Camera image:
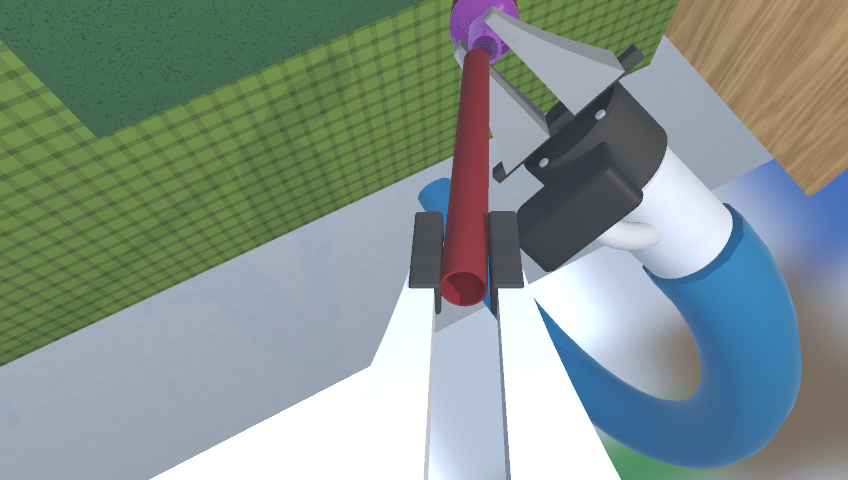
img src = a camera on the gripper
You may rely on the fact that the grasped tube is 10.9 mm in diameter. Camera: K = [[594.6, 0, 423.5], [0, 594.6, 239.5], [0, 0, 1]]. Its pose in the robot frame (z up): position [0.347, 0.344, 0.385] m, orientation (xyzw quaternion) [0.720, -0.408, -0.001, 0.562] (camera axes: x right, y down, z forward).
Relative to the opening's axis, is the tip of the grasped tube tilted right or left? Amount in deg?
Right, 1°
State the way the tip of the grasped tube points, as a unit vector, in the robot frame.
[0.04, -0.68, -0.73]
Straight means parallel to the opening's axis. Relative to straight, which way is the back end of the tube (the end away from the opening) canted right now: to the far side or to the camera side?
Far side
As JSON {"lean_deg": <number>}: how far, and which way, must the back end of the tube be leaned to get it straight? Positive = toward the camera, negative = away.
{"lean_deg": 3}
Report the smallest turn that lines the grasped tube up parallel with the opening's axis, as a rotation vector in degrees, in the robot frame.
[-1, 2, -2]
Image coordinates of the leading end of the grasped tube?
(476, 61)
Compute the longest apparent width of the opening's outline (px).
28 px
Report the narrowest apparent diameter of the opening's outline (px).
27 px
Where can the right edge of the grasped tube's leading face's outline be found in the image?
(489, 61)
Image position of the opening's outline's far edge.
(484, 62)
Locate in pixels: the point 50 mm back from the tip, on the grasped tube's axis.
(473, 111)
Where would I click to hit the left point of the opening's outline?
(471, 49)
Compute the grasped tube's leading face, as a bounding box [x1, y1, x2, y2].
[463, 48, 489, 73]
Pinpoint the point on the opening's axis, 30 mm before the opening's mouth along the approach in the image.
(485, 70)
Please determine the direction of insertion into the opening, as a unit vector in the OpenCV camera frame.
[0.08, -0.56, 0.83]
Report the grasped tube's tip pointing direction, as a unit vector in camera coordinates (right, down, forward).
[0.09, -0.59, 0.80]
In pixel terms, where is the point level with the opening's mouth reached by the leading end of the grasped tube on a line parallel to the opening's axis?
(476, 46)
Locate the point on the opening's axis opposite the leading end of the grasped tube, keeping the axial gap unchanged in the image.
(485, 64)
